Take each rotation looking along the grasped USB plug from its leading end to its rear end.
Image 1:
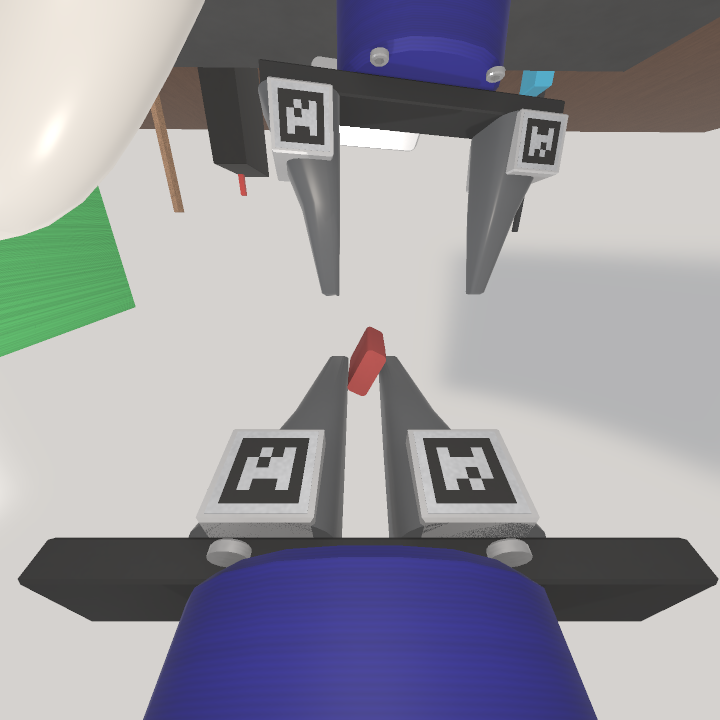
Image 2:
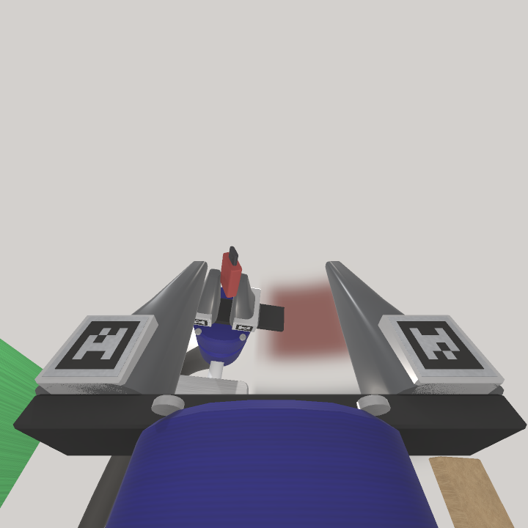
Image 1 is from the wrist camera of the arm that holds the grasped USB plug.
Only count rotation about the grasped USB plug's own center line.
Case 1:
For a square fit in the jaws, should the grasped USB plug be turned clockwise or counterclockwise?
Clockwise
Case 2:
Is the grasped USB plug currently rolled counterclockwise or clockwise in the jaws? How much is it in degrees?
Counterclockwise, 27 degrees
